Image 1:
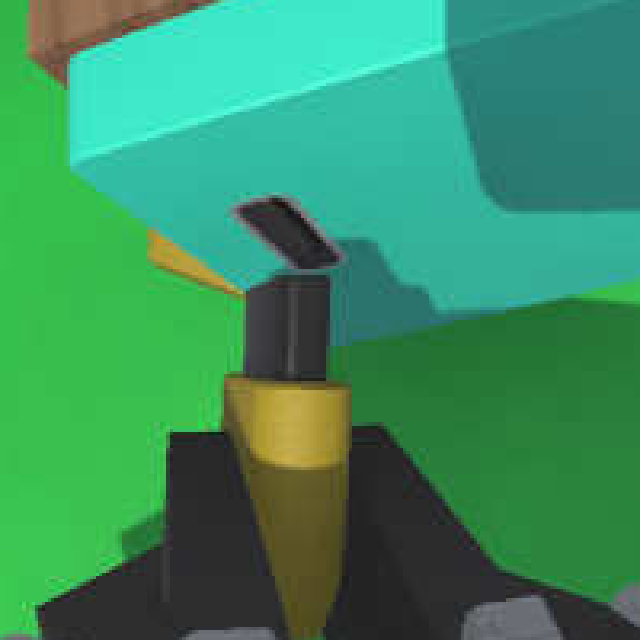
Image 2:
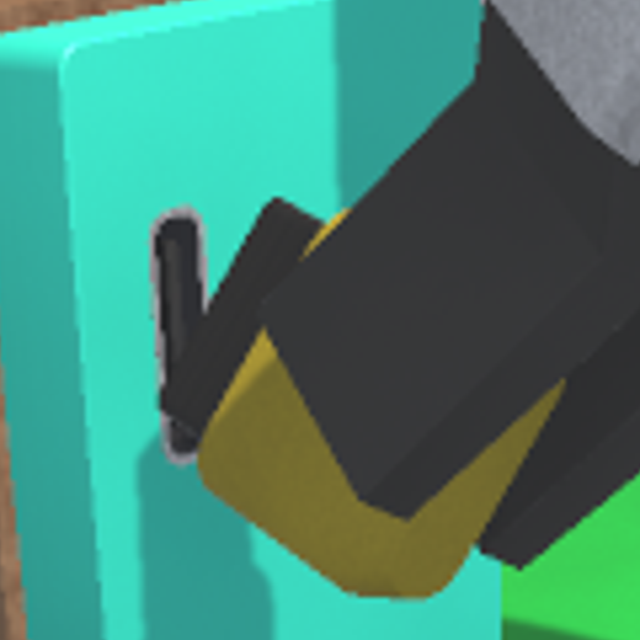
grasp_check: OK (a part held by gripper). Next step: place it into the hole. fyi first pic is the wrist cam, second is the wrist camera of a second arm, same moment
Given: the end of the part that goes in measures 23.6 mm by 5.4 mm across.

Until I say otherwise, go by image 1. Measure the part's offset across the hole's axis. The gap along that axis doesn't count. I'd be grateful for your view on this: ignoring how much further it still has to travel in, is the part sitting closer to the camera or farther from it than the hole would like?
closer
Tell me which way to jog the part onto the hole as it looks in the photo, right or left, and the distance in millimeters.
Right, 1.7 millimeters
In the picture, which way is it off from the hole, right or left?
left
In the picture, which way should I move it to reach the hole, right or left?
right
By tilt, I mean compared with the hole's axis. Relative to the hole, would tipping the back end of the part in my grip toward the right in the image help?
Yes
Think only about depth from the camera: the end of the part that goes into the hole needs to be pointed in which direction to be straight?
Away from the camera
